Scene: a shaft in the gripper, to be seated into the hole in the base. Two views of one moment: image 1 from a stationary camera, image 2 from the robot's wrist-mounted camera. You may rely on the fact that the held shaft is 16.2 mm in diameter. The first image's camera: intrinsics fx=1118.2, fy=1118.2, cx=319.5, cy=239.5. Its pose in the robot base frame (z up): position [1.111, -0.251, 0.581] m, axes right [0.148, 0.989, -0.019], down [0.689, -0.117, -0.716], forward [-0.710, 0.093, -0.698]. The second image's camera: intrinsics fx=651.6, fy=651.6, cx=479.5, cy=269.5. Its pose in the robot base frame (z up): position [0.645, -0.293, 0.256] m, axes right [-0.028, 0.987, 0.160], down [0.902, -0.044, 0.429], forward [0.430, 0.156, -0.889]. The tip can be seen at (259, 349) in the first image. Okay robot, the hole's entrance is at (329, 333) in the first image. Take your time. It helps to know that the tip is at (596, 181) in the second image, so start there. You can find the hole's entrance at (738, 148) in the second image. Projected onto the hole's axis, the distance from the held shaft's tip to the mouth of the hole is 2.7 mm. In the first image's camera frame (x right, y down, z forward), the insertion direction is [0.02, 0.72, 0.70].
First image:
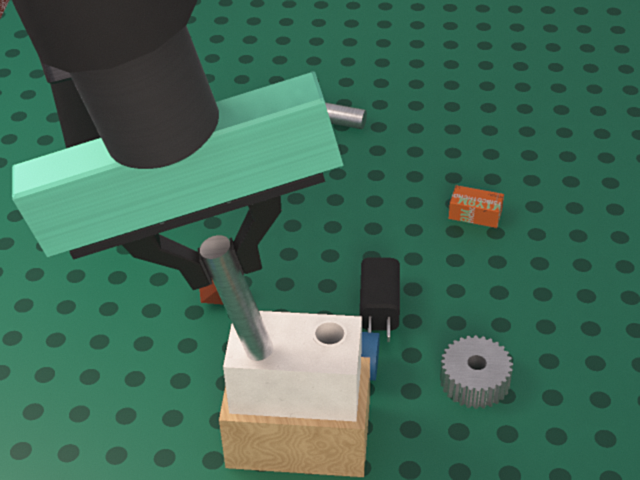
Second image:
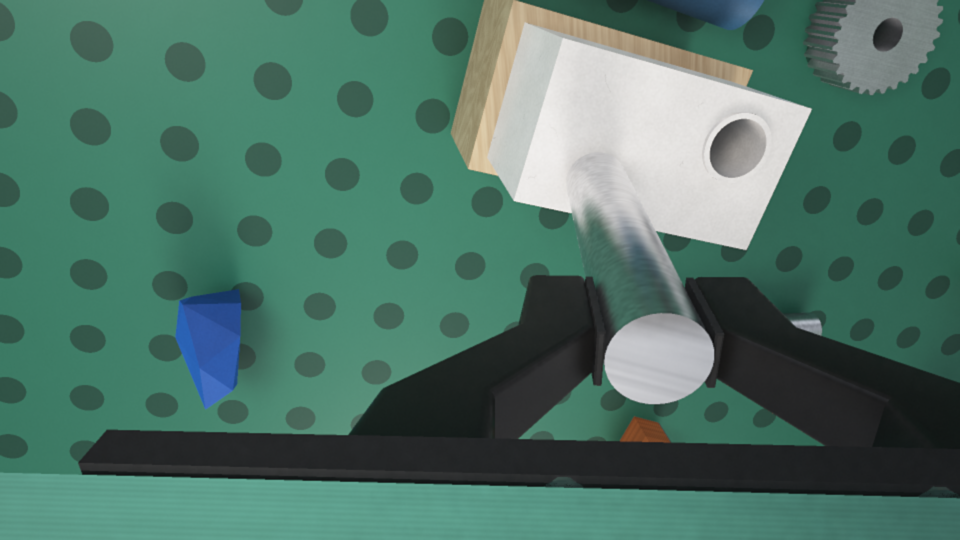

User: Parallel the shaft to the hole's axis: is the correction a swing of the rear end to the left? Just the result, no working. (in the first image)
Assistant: No
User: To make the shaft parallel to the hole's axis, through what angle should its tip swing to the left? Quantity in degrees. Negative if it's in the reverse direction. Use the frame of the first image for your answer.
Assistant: 12
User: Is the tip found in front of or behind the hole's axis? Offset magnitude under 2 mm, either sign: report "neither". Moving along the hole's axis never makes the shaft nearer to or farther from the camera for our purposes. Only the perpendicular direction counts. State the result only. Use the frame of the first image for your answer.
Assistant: In front
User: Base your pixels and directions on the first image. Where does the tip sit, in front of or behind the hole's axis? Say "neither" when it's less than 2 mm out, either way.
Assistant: In front
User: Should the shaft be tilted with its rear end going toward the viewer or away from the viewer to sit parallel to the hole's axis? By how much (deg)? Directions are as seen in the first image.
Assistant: Away, 1 degree
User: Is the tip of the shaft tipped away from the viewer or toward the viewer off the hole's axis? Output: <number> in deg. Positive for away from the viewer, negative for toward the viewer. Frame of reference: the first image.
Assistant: 1
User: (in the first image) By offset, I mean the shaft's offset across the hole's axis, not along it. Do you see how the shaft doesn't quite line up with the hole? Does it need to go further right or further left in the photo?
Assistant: It needs to go further right.
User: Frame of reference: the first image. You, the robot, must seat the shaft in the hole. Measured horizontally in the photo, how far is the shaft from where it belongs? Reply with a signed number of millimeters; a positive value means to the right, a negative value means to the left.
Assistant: -40.5 mm
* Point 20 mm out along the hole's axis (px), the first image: (329, 310)
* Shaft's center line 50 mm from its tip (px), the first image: (235, 292)
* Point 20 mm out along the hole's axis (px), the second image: (778, 169)
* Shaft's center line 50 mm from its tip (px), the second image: (623, 258)
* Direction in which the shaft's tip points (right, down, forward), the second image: [0.05, -0.43, 0.90]
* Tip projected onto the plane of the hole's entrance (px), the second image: (592, 178)
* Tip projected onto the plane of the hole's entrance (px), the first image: (260, 352)
